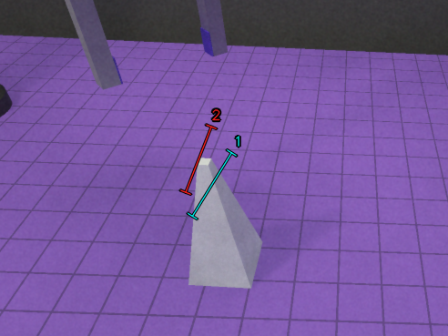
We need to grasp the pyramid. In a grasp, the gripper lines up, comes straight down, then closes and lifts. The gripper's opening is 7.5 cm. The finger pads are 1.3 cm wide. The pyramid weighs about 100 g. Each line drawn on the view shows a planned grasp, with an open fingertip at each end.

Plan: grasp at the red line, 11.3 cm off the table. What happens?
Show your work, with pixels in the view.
Open fingertips: (211, 126) and (185, 192)
Way in: clear.
Between the pads: nothing. They close 0.4 cm short of it.
Answer: The fingers miss it, and close on air.
